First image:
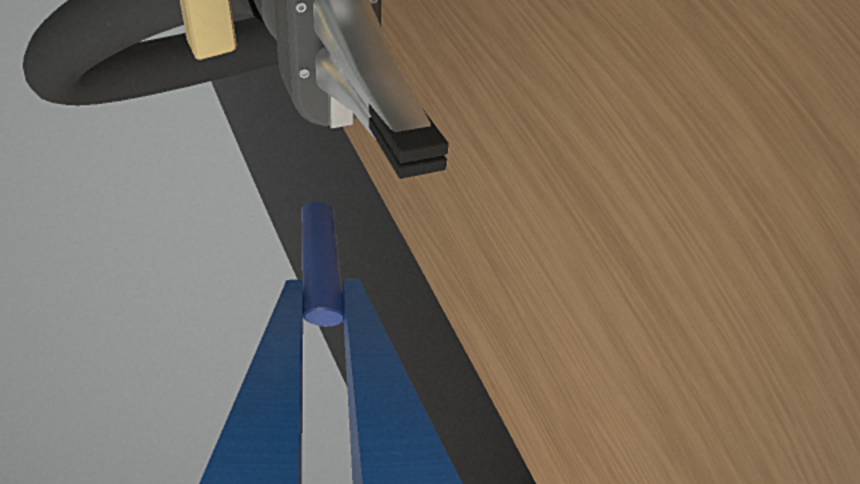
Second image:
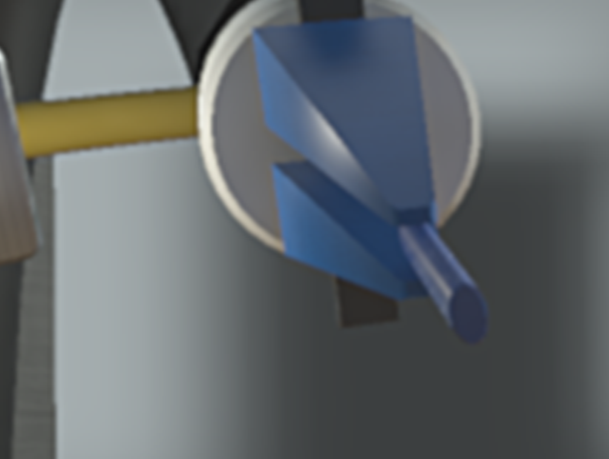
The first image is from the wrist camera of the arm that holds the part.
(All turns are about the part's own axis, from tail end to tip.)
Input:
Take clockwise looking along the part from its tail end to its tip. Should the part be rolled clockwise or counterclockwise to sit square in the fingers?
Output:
Counterclockwise
